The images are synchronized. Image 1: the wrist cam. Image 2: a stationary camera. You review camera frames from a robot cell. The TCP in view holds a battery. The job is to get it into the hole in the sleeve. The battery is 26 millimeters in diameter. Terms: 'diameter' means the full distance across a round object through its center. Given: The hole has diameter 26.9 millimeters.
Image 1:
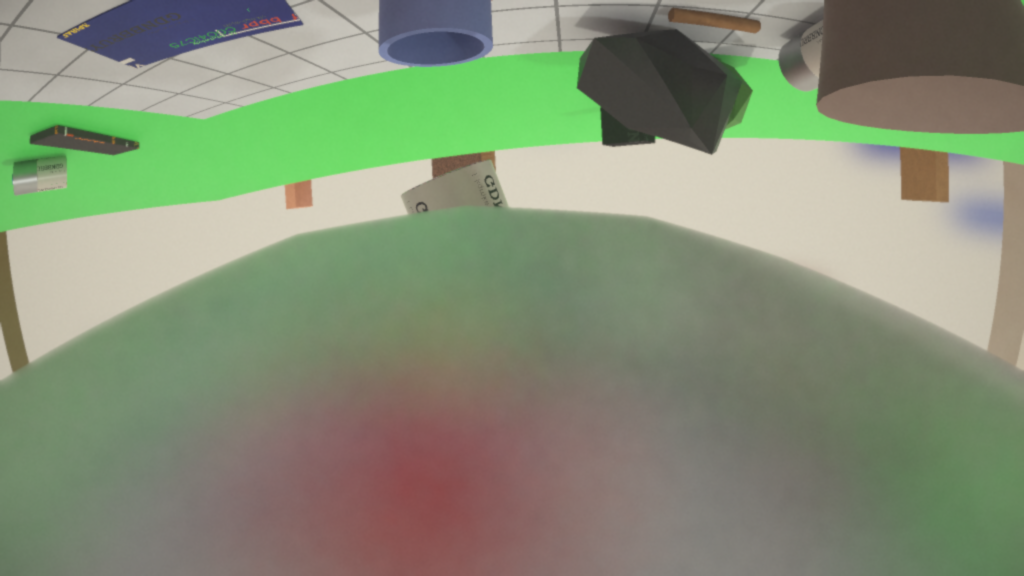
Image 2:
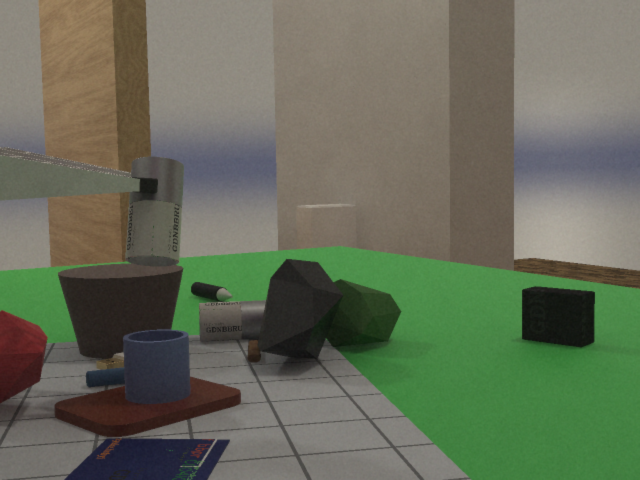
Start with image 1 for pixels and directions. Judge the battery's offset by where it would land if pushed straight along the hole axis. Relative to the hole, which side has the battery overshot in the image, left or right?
Right
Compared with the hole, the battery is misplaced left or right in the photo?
Right
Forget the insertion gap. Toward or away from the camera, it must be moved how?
Away from the camera
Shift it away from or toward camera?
Away
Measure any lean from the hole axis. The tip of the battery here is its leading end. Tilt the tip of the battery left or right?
Right
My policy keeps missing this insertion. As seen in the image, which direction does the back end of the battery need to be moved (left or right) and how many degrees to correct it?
Left, 18 degrees
